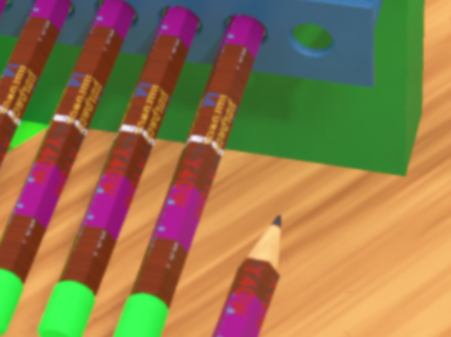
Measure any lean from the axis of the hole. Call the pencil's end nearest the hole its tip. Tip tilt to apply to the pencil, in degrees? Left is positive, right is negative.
+2°
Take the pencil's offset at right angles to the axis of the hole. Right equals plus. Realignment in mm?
-5.5 mm
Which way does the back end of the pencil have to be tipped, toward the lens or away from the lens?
Away from the lens
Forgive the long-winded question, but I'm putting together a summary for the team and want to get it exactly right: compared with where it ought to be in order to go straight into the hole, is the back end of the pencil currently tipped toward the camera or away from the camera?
Toward
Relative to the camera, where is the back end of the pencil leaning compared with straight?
Toward the camera
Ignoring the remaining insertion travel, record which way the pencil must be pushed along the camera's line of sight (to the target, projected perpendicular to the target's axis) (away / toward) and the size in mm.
Away, 3.3 mm
